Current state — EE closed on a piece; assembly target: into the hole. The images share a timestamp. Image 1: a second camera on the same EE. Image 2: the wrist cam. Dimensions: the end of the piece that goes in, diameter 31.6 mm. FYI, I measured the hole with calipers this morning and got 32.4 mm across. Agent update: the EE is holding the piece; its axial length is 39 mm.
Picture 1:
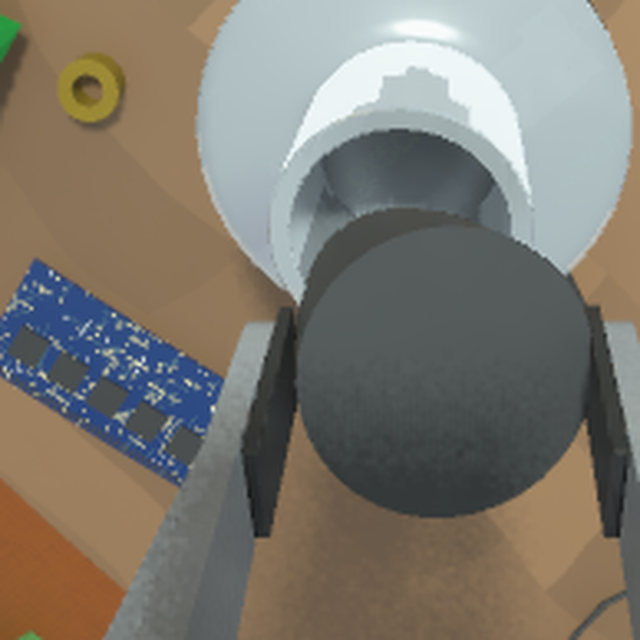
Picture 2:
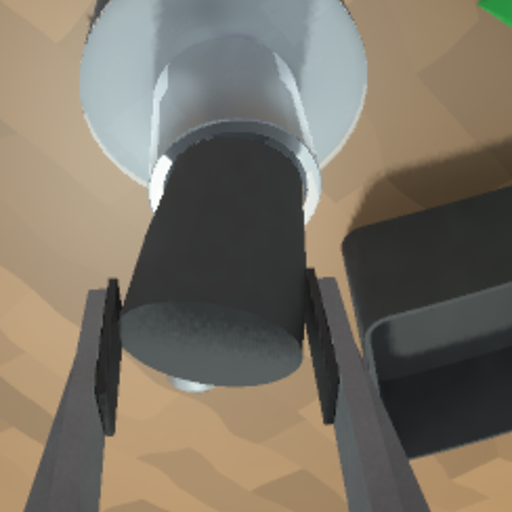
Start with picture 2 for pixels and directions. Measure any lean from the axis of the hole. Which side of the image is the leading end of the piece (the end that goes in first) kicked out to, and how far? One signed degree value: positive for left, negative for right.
-12°
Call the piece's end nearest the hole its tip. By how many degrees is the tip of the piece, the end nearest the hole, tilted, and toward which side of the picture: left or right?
12° to the right
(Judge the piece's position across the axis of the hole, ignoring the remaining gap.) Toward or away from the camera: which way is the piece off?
Toward the camera
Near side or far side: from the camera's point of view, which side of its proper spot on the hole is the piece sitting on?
Near side
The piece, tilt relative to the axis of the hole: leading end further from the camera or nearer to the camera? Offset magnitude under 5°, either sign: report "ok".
Nearer
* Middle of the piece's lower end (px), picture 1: [399, 301]
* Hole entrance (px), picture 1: [400, 235]
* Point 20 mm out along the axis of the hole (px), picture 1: [392, 296]
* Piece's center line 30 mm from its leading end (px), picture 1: [435, 356]
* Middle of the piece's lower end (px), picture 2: [237, 181]
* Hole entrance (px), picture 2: [235, 193]
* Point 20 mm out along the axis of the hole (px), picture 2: [241, 254]
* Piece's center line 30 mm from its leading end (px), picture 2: [215, 306]
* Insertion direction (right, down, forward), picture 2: [-0.02, -0.51, 0.86]
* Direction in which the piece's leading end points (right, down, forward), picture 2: [0.17, -0.69, 0.70]
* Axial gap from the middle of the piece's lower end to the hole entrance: 6 mm
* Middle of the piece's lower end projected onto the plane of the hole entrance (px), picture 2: [235, 165]
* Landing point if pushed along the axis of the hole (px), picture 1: [401, 283]
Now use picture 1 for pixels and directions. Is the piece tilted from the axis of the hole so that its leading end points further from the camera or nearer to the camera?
Further
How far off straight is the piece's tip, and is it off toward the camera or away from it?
15°, away from the camera
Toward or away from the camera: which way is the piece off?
Away from the camera
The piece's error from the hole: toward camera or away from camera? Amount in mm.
Away from camera, 8 mm.
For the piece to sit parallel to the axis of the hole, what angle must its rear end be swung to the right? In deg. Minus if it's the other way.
-9
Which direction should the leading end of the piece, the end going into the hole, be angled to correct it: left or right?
right
